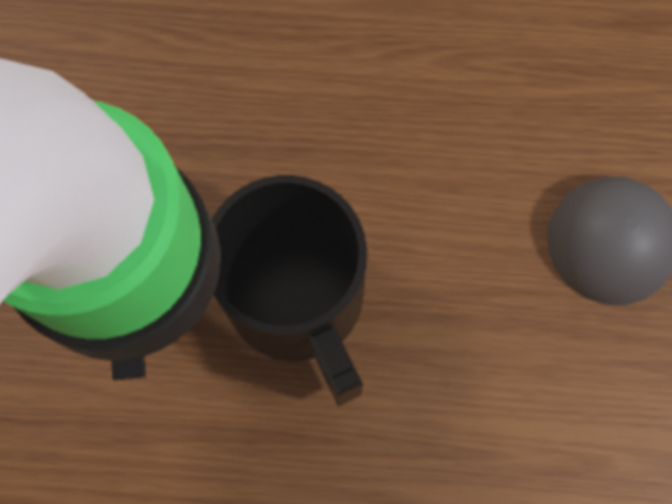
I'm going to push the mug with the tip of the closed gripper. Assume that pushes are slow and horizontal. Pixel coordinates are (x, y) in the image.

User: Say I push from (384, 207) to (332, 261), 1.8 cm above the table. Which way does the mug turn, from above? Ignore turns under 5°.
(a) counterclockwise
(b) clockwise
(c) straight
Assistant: c
